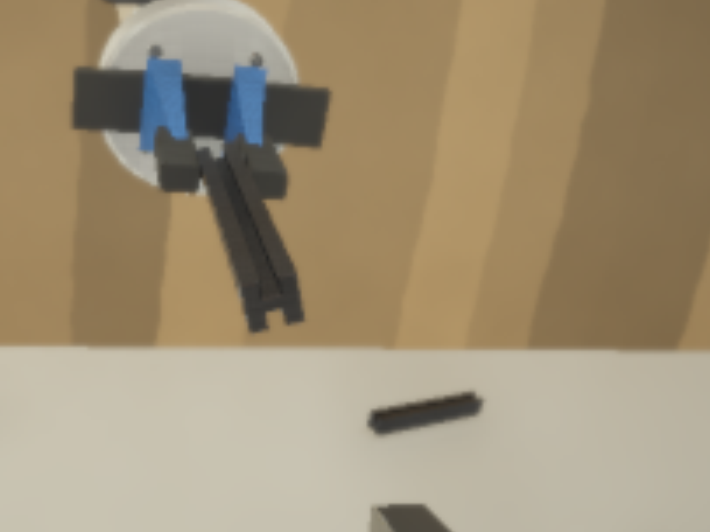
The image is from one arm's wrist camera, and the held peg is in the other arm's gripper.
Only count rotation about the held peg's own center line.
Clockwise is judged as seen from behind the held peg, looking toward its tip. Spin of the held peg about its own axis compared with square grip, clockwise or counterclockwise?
clockwise

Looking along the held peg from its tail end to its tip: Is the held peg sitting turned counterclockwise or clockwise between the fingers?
clockwise

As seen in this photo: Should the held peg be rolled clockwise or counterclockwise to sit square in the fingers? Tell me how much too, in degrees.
18.6° clockwise
